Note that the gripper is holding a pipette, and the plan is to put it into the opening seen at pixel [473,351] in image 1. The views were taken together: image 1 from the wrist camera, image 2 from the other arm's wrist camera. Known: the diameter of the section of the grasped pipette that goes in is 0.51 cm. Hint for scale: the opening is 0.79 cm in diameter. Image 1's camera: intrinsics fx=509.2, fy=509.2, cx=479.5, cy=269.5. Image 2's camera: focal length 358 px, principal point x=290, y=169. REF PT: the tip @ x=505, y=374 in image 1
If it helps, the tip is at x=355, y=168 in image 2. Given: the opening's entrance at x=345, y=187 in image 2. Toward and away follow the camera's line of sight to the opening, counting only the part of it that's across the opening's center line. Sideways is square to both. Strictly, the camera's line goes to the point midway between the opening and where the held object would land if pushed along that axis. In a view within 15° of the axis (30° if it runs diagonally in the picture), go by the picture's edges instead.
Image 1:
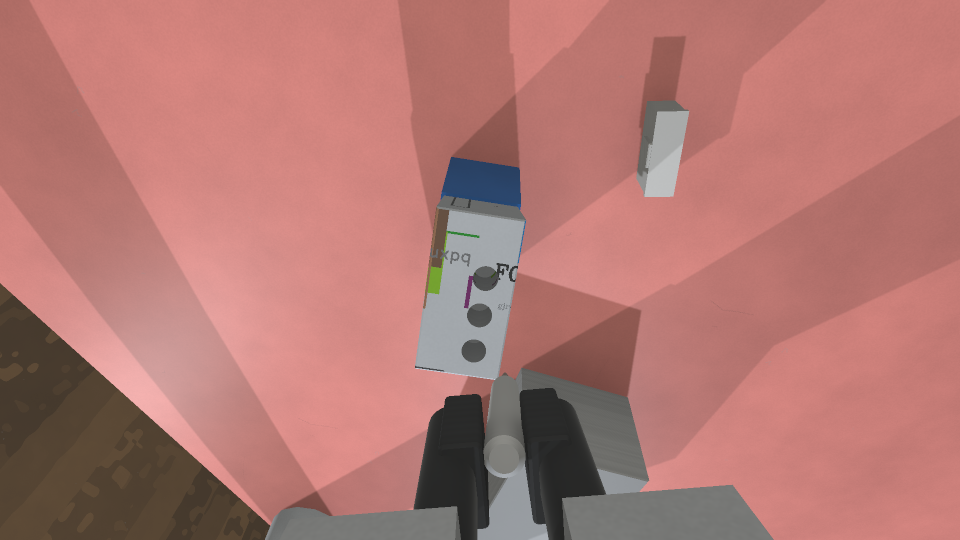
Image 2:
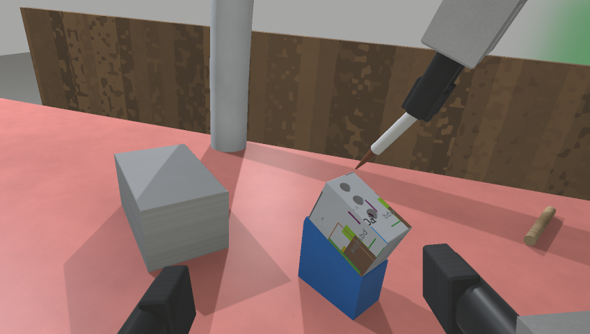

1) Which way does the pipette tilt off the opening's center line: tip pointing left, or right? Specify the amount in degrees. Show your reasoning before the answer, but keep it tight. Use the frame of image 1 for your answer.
Tip at x=505, y=374
50 mm back along its center line: x=504, y=430
If it were straight, that would be at x=518, y=493
The difference has a component of 11.9 px left
At about 5.56 px/mm, that's 11.9 / 5.56 = 2.1 mm
Its back end leans asin(2.1 / 50) = 2° that way, so its tip points right
Final answer: 2° right

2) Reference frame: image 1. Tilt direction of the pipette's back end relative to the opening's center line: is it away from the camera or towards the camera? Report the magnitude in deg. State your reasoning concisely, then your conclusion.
If it were straight, the pipette would be seen about 25° from end-on
It's seen about 11° from end-on
Its back end leans 25 - 11 = 14° towards the camera, so its tip points away from the camera
Final answer: 14° towards

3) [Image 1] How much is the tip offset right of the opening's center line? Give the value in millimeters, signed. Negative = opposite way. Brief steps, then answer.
Tip at x=505, y=374, opening at x=473, y=351
Gap along the axis ≈ 22.4 mm
Pushed straight in, it lands at x=501, y=343
Its miss has a component of 28.0 px right
Scale that way ≈ 3.13 px/mm
Offset = 28.0 / 3.13 = 8.9 mm
Final answer: 8.9

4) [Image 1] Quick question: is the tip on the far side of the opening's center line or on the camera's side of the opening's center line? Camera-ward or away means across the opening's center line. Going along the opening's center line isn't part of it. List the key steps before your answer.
Image 1: tip at x=505, y=374, opening at x=473, y=351
Image 2: tip at x=355, y=168, opening at x=345, y=187
Let g be the gap along the axis, d the offset away from image 1's camera, and s the offset to the right in image 1
s ≈ 9.0 mm
In image 1 it looks 6.2 mm out along the axis: 0.38 g + 0.92 d - 0.07 s = 6.2
In image 2 it looks 12.3 mm out along the axis: 0.8 g + 0.14 d - 0.59 s = 12.3
Solving: g = 22.3 mm, d = -1.8 mm
Final answer: camera's side

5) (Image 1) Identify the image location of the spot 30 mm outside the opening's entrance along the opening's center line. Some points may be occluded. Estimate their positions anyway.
x=472, y=395

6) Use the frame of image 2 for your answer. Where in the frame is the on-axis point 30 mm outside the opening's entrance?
x=365, y=151

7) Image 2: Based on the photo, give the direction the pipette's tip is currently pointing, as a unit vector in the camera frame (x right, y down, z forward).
[-0.49, 0.58, 0.65]

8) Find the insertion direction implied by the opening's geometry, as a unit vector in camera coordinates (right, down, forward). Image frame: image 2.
[-0.30, 0.72, 0.62]

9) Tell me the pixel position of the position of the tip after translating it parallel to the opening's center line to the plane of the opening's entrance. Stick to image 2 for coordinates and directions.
x=341, y=194
